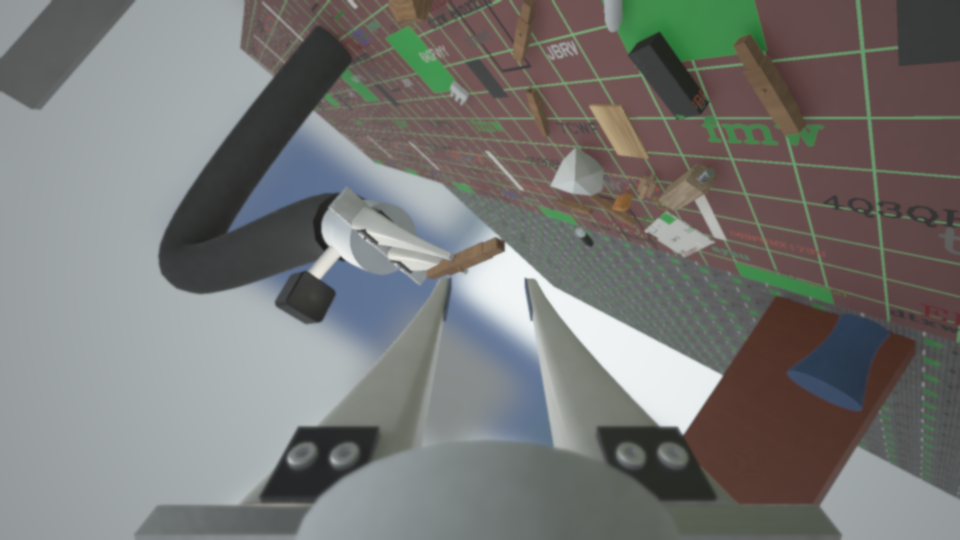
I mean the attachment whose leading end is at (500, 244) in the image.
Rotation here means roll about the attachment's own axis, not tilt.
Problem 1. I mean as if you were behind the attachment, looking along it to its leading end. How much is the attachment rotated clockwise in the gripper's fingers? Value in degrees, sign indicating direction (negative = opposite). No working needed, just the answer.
17.6
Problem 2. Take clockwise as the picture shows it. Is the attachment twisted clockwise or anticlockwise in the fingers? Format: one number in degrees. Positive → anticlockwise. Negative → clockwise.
17.6
